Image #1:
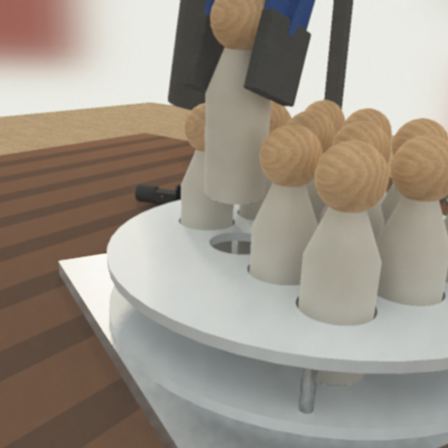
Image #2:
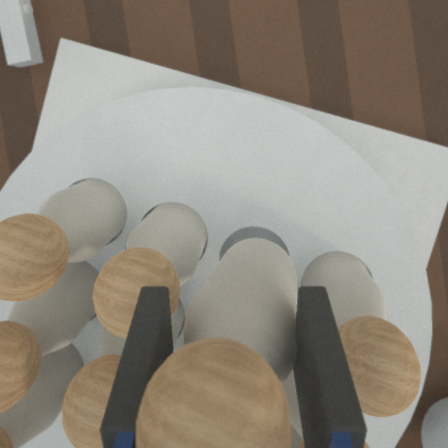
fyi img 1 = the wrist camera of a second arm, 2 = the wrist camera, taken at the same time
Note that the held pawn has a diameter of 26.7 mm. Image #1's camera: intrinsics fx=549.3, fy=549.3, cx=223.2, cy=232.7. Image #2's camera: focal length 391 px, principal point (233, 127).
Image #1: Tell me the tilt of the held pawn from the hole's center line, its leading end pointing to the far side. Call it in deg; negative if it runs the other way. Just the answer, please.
8
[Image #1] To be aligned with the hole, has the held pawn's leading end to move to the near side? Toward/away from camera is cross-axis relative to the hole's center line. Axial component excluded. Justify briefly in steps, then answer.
Image #1: leading end at (234, 192), hole at (240, 242)
Image #2: leading end at (257, 277), hole at (254, 261)
Let g be the gap along the axis, d the offset away from image #1's camera, and s the offset to the right in image #1
s ≈ -3.7 mm
In image #1 it looks 22.3 mm out along the axis: 0.94 g + 0.35 d = 22.3
In image #2 it looks 1.0 mm across the axis (right is positive): 0.69 d - 0.72 s = 1.0
Solving: g = 24.6 mm, d = -2.4 mm
Answer: No
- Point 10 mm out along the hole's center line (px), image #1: (241, 222)
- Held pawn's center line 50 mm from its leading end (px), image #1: (239, 77)
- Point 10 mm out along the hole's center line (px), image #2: (254, 272)
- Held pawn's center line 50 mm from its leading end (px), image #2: (235, 353)
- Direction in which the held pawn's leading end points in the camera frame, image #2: [0.15, 0.06, 0.99]
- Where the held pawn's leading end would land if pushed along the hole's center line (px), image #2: (256, 251)
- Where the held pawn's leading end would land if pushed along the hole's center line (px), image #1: (232, 244)
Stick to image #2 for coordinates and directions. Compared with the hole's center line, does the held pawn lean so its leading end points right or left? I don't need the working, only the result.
Right
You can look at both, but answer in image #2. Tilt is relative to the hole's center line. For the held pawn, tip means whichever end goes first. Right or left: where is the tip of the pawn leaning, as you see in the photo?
right
